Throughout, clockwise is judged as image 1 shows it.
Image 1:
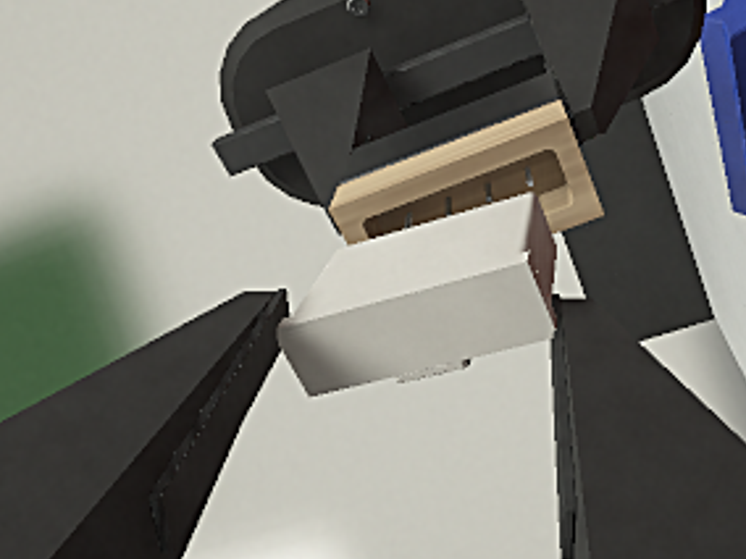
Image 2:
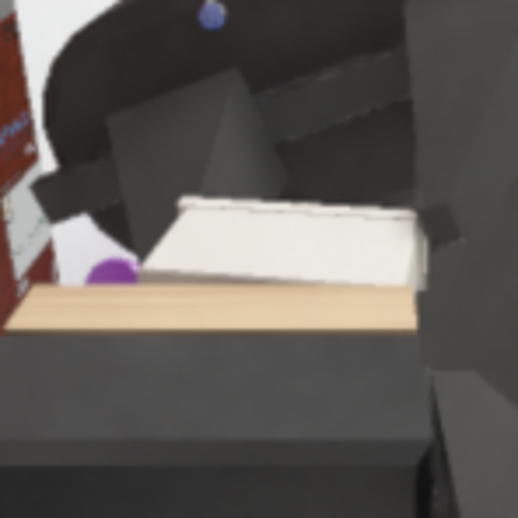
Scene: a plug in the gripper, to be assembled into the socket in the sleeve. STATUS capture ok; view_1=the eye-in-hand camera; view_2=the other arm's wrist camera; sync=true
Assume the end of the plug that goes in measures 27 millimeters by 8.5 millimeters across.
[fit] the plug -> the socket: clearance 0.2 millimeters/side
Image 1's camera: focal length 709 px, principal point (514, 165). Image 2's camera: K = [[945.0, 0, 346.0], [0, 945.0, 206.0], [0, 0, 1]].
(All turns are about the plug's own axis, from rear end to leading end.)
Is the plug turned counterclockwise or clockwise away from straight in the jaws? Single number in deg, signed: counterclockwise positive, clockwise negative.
21

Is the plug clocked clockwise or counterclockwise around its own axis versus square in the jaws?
Counterclockwise
